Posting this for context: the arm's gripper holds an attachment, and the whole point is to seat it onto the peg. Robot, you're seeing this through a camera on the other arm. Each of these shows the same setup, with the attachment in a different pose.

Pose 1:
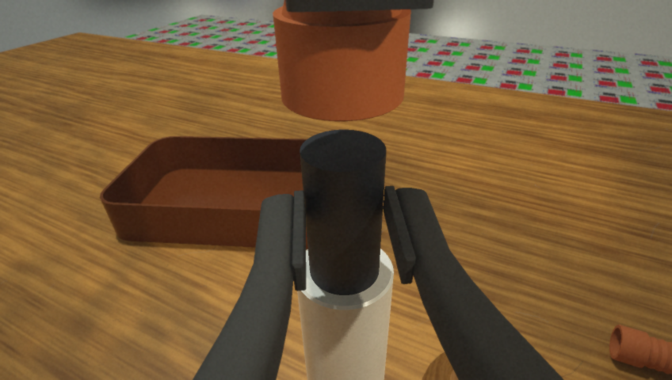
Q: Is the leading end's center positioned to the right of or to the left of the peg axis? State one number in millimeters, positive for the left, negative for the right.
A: 0.0
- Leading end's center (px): [342, 95]

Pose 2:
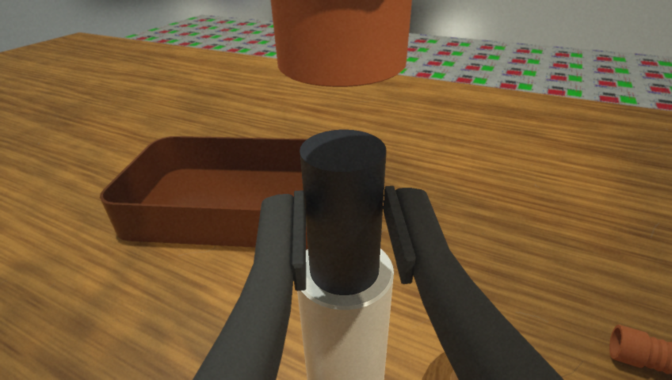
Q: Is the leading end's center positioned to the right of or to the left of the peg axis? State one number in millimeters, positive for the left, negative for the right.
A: 0.1
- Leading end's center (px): [341, 62]

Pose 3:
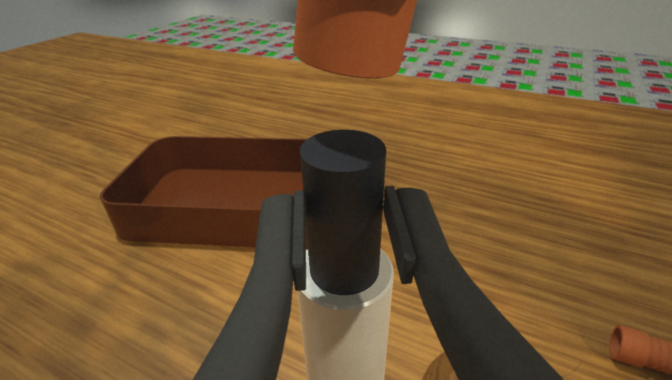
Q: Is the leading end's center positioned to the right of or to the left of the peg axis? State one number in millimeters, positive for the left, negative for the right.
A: -0.8
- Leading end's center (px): [346, 59]

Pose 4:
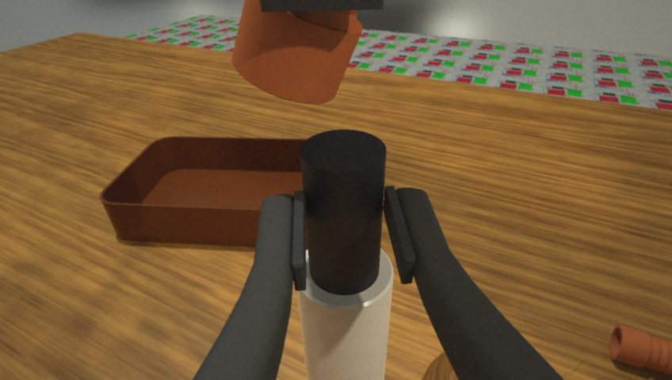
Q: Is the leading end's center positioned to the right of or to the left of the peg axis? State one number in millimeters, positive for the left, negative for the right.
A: 10.7
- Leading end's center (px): [285, 75]

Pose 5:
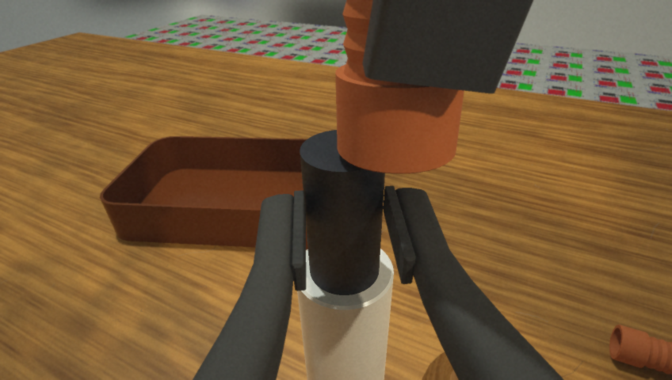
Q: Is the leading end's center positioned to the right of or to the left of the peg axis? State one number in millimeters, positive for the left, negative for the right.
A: -10.0
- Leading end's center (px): [395, 148]

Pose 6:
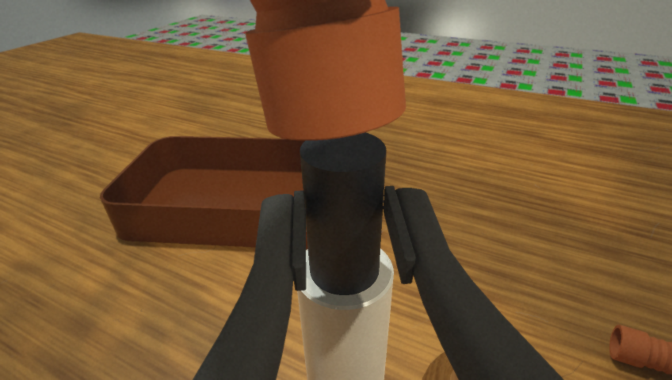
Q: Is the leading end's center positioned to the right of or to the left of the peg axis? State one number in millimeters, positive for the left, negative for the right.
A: 1.1
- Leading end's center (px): [336, 116]

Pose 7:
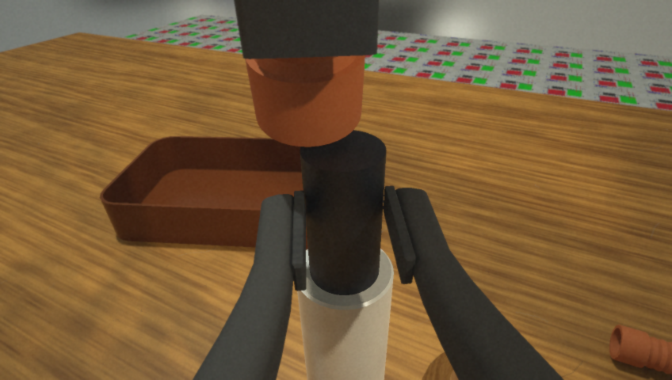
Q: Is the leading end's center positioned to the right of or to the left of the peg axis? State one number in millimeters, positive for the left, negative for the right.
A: 6.6
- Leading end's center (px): [308, 112]

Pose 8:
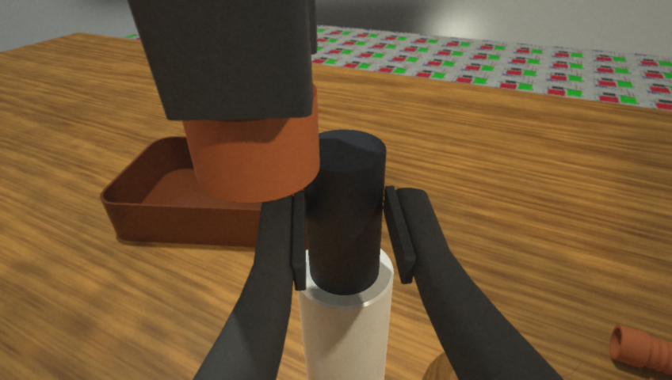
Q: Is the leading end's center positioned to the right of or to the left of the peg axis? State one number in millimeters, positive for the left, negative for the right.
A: 16.0
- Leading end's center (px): [259, 168]
